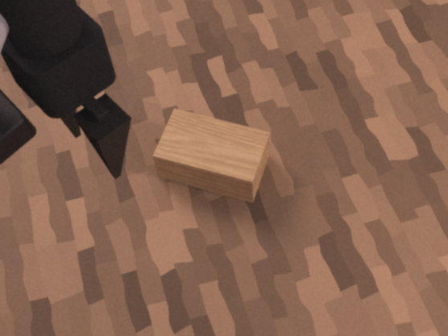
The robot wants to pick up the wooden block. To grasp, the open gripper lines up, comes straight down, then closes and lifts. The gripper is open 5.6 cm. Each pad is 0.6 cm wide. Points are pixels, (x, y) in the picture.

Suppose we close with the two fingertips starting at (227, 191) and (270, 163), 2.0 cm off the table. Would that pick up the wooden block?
No
